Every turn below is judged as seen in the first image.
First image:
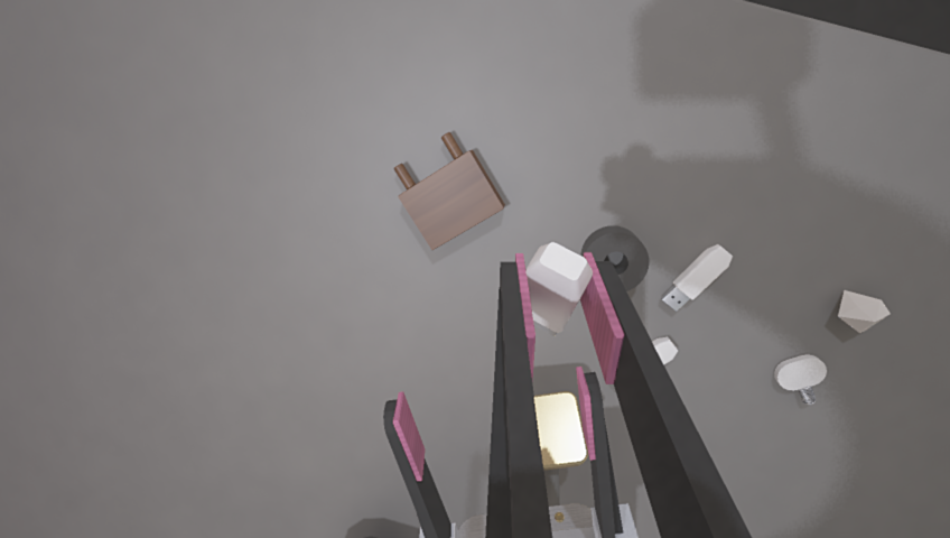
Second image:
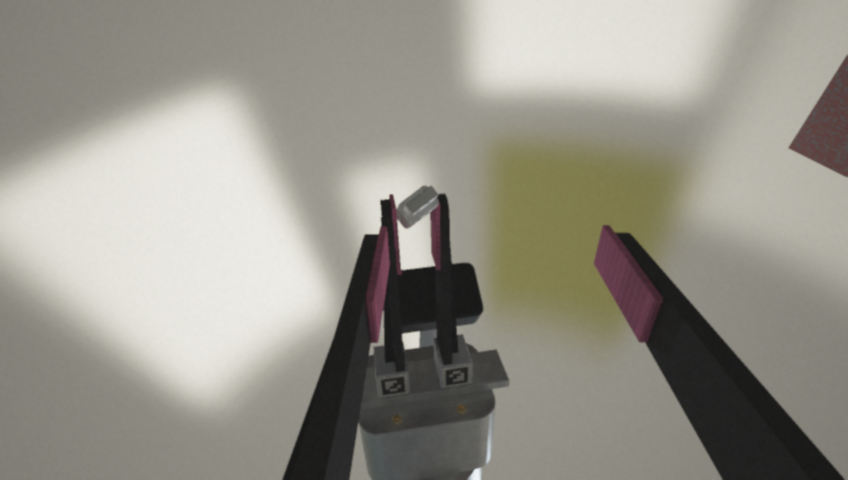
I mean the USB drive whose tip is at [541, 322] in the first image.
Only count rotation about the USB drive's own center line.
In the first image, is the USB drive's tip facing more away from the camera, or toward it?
away
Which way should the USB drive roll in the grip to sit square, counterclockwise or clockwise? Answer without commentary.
counterclockwise
